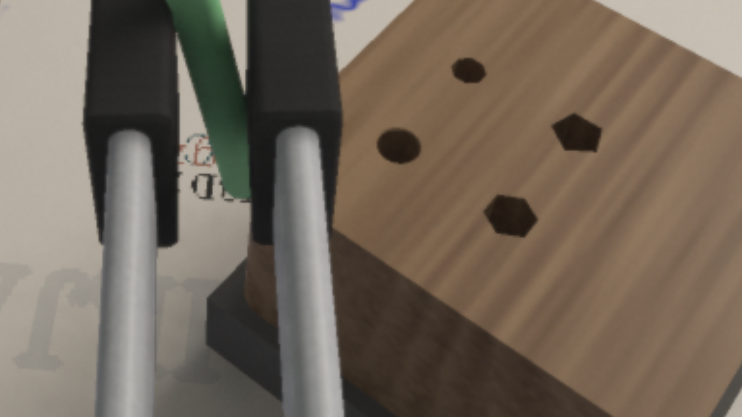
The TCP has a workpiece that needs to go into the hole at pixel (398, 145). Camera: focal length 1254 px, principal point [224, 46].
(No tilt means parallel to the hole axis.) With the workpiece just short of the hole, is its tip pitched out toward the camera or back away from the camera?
Back away from the camera

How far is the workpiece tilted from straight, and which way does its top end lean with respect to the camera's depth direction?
2 degrees, top end toward the camera

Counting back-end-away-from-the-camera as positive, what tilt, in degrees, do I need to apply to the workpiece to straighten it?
2 degrees

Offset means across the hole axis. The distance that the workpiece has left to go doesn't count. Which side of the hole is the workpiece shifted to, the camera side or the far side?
The camera side, 13.5 mm.

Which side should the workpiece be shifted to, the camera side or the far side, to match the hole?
The far side, 13.5 mm.

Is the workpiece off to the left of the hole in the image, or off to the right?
It's off to the left.

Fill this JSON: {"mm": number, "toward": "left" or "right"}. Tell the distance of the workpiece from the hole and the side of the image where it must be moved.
{"mm": 16.8, "toward": "right"}

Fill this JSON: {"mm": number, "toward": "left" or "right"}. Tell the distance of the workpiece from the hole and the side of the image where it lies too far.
{"mm": 16.8, "toward": "left"}

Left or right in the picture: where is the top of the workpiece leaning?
Left
